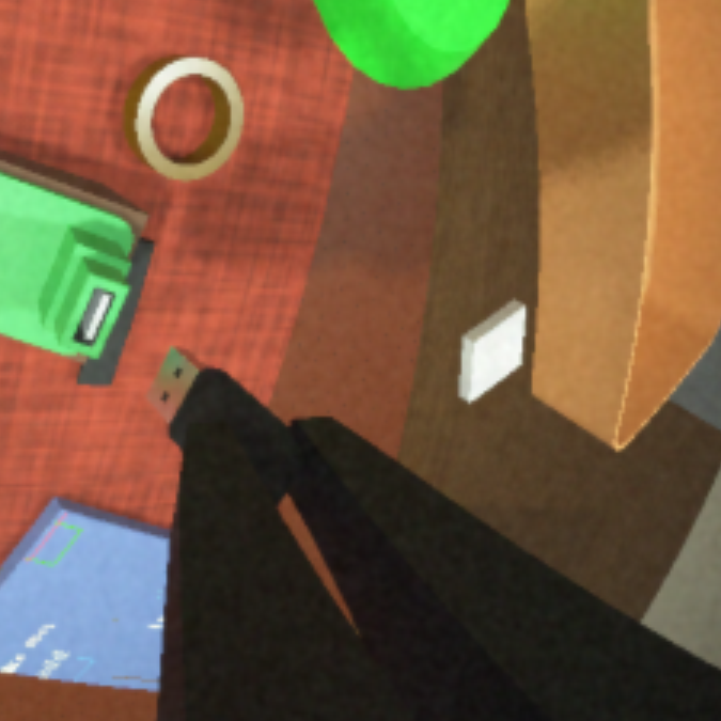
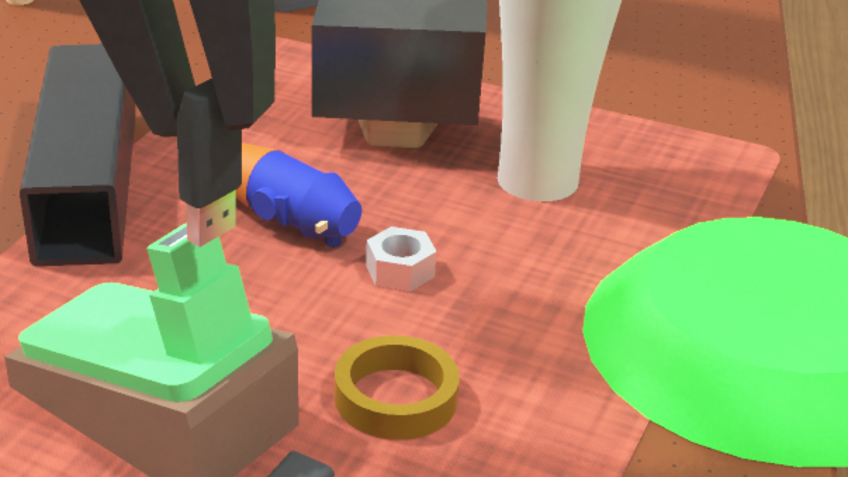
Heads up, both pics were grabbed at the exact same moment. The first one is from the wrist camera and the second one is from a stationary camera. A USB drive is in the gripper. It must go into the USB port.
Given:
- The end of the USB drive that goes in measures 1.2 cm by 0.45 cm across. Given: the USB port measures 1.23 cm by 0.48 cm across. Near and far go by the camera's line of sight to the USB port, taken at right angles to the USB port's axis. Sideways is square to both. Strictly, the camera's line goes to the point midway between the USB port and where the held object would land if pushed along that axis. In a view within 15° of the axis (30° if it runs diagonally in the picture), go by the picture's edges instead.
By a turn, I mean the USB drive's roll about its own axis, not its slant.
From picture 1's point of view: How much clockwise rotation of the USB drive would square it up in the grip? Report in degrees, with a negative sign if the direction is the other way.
-24
